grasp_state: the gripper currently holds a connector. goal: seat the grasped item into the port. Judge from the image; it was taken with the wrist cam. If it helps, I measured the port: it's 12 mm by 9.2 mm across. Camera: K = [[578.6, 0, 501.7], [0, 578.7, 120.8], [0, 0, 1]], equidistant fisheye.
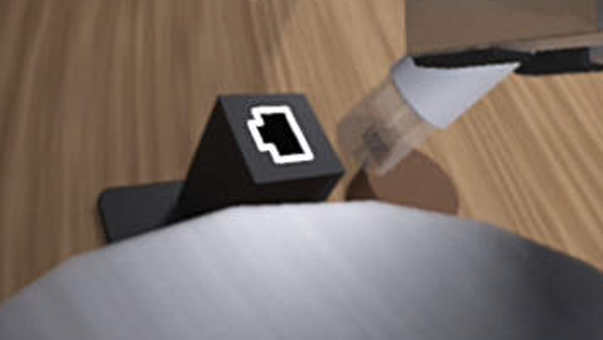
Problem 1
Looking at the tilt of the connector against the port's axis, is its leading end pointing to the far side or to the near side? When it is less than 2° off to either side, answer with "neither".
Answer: near side

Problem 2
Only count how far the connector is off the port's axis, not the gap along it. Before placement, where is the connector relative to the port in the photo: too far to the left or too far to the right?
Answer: It's too far to the right.

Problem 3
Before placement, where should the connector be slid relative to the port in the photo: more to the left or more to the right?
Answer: It should be slid more to the left.

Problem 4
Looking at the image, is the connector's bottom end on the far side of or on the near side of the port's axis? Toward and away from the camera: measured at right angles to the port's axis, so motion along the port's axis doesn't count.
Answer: near side

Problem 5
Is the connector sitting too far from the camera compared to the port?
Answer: No

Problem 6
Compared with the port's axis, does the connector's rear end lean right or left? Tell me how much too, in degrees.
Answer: right, 13°

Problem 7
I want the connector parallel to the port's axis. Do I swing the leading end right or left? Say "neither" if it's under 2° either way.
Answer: right

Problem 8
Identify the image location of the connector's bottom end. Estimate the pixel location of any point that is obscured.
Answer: (358, 150)

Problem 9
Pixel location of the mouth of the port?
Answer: (281, 133)

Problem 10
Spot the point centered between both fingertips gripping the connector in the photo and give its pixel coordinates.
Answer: (482, 35)

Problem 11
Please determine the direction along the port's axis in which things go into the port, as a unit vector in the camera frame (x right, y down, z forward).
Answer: [-0.59, 0.66, 0.47]

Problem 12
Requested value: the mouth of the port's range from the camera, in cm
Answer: 12.1 cm

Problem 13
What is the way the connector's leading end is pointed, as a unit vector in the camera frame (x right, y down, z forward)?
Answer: [-0.76, 0.64, 0.15]

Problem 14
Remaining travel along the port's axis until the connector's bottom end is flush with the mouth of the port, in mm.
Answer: 10.7 mm

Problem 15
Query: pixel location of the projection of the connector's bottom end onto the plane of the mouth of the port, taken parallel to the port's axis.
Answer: (335, 183)

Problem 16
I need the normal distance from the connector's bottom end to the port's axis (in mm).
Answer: 15.2 mm
